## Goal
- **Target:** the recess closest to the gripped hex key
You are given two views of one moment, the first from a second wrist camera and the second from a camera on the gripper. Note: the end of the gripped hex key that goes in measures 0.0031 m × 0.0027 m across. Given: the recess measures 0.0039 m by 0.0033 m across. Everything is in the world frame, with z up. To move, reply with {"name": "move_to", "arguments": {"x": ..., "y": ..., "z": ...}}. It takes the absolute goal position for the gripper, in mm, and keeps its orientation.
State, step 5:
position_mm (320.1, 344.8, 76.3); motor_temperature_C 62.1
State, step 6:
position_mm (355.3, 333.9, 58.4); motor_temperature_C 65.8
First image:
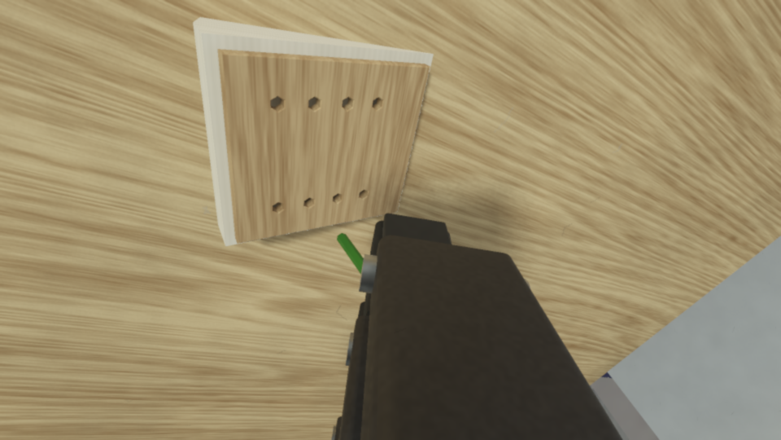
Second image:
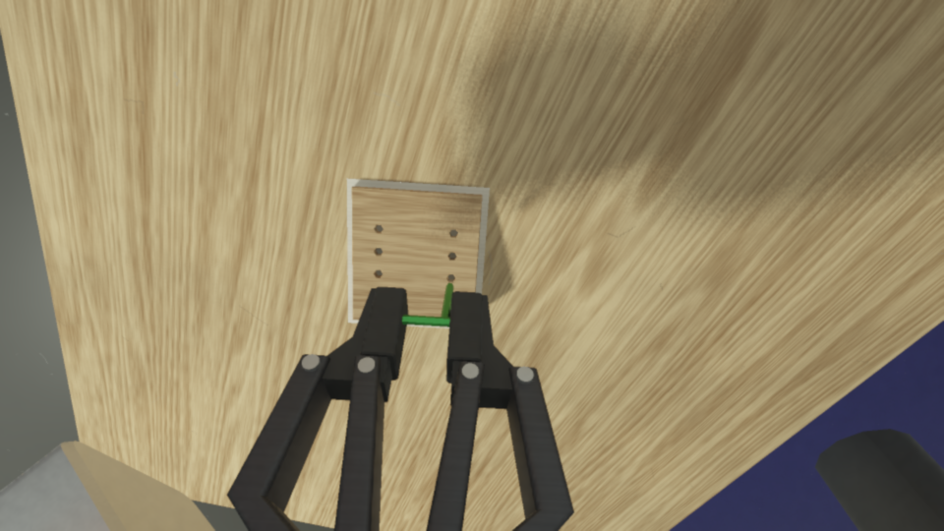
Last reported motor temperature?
65.8 C
